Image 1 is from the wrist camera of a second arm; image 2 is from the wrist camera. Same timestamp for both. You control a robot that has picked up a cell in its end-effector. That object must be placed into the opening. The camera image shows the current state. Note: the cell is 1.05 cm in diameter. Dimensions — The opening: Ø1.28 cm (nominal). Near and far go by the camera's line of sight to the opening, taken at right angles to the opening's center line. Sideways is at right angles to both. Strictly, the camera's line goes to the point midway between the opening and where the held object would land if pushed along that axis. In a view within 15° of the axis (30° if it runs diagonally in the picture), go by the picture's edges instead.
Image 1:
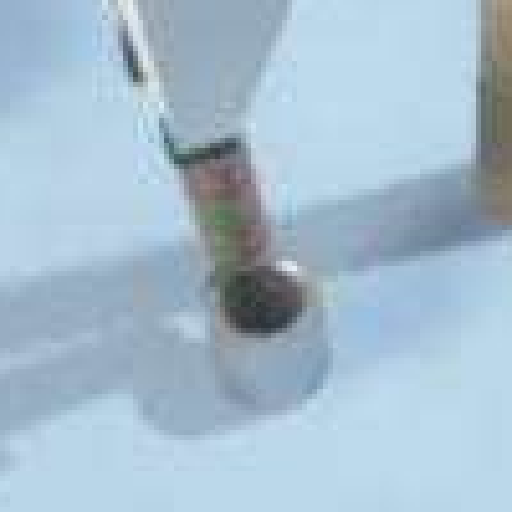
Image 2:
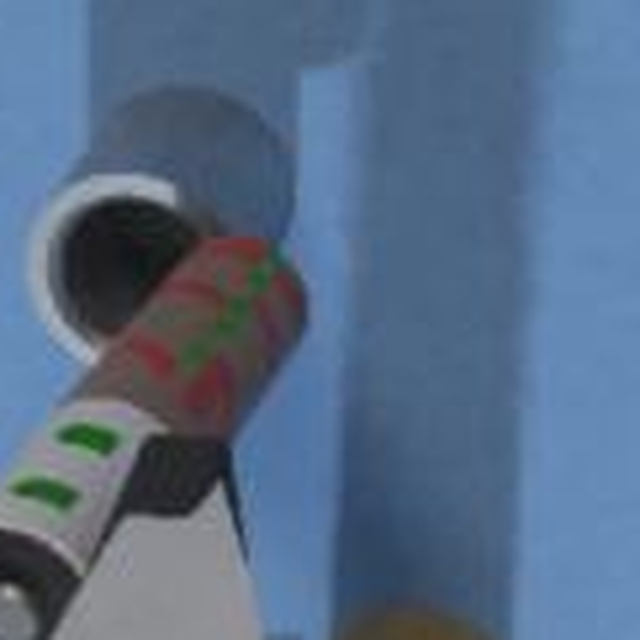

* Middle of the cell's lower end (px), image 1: x=236, y=240
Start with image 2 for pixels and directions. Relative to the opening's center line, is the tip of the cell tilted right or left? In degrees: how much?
Right, 6°
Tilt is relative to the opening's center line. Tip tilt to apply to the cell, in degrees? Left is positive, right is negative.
+6°
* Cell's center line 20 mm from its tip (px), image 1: x=213, y=162
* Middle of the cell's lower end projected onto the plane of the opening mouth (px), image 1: x=238, y=252
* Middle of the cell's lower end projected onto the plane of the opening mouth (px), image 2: x=251, y=283
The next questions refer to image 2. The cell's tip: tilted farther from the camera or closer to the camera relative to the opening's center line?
Farther
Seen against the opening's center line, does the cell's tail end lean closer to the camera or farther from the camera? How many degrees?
Closer, 2°
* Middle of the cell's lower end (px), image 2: x=243, y=300
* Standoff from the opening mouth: 3 mm
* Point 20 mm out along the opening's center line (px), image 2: x=59, y=416
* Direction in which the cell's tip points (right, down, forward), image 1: [0.06, 0.51, 0.86]
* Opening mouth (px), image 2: x=136, y=281
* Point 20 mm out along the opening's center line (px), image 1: x=247, y=209
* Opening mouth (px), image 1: x=261, y=296
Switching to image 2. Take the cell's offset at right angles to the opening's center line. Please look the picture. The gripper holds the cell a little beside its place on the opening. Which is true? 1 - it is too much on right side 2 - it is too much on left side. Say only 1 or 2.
1
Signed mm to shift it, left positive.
8 mm
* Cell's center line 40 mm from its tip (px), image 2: x=41, y=571
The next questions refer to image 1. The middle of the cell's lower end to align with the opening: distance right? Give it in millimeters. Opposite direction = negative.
2
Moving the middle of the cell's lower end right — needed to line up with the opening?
Yes
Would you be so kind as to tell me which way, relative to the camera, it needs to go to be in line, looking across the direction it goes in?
Toward the camera
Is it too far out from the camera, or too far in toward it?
Too far out from the camera, 9 mm.
